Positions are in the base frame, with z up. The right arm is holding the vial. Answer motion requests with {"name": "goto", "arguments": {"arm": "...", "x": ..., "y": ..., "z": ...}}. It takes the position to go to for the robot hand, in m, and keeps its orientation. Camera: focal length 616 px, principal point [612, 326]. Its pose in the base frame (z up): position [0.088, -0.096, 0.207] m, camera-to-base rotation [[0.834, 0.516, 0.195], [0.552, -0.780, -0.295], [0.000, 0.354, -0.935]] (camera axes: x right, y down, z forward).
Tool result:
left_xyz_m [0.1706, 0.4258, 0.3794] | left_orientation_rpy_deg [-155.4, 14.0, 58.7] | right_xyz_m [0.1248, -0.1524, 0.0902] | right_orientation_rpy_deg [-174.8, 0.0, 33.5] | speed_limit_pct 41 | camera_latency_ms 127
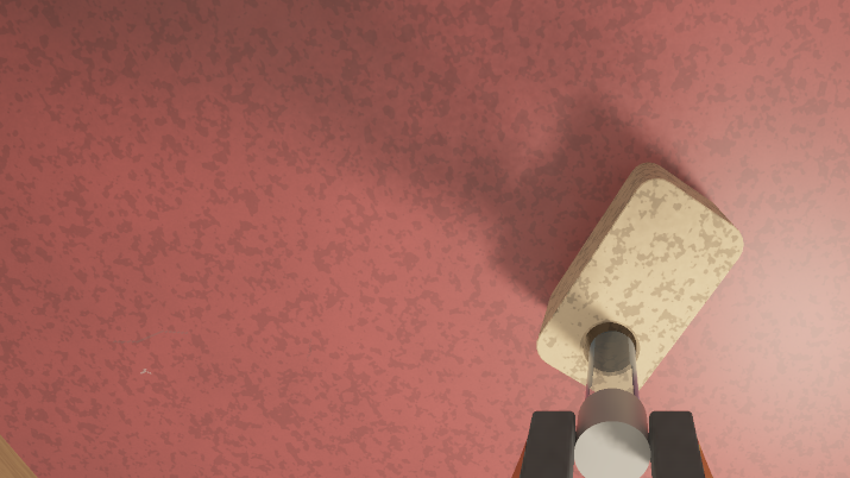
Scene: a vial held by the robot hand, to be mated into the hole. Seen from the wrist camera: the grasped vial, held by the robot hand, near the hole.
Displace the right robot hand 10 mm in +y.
{"name": "goto", "arguments": {"arm": "right", "x": 0.1248, "y": -0.1424, "z": 0.0902}}
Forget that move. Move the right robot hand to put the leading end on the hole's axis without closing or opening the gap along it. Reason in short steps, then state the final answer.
Now at [0.1248, -0.1524, 0.0902]
Move by [-0.0004, -0.0007, 0.0000]
x: 0.1248 - 0.0004 = 0.1244
y: -0.1524 - 0.0007 = -0.1531
z: 0.0902 + 0.0000 = 0.0902
So: {"name": "goto", "arguments": {"arm": "right", "x": 0.1244, "y": -0.1531, "z": 0.0902}}
